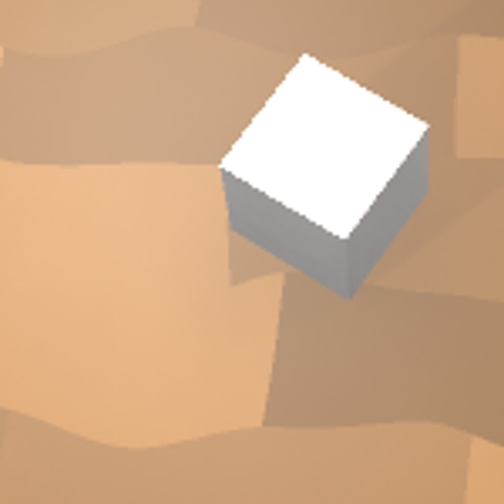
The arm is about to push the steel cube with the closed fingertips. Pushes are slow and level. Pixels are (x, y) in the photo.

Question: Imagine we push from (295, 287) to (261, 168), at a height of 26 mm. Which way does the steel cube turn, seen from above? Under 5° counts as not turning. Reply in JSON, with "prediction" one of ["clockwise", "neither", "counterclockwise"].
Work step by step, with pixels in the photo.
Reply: In the photo, it goes mostly up.
The center of mass is at (327, 178). Projected to the push's height, it's at (325, 159).
The push's line passes left of the center of mass.
Pushing up, left of the center of mass, turns it clockwise.
Answer: {"prediction": "clockwise"}
